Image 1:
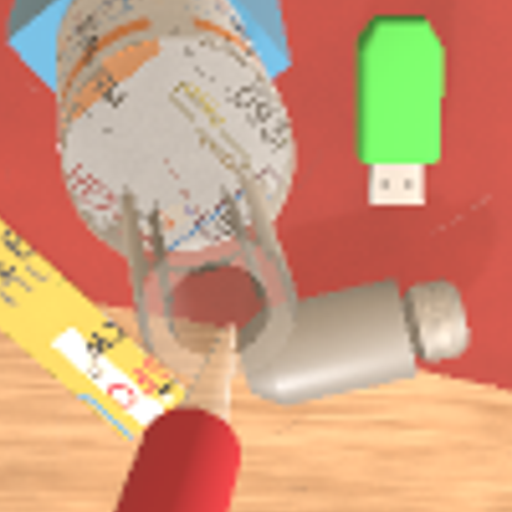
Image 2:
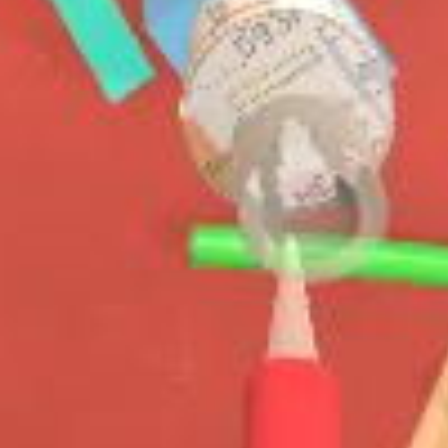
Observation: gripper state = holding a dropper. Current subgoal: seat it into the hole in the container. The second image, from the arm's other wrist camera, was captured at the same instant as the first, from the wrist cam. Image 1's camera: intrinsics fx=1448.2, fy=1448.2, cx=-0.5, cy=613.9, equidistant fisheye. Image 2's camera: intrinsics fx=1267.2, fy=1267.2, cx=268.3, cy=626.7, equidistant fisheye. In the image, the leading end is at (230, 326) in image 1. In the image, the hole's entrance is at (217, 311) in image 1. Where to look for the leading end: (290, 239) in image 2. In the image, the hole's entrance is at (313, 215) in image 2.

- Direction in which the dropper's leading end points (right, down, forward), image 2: [0.01, -0.78, 0.63]
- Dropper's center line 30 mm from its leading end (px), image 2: (291, 401)
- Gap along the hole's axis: 10.9 mm
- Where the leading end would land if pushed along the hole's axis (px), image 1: (220, 284)
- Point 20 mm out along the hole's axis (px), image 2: (326, 270)
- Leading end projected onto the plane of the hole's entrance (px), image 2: (285, 211)

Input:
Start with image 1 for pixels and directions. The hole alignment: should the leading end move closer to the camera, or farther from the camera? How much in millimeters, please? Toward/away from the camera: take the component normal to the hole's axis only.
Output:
Farther, 3.4 mm

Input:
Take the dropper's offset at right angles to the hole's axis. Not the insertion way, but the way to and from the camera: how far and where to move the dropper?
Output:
3.4 mm farther from the camera

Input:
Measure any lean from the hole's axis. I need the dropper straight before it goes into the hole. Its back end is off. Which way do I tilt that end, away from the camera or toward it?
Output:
Away from the camera.

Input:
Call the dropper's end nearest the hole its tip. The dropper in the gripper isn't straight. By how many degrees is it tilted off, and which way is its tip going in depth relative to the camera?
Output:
5.1°, tip away from the camera
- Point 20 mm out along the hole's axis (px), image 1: (237, 393)
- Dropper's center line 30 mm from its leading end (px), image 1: (188, 459)

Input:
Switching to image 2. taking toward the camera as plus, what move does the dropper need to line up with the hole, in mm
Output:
-1.2 mm

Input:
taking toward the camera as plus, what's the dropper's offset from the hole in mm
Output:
+1.2 mm

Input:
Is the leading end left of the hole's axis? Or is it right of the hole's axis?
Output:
Left

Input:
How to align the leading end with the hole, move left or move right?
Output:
Right
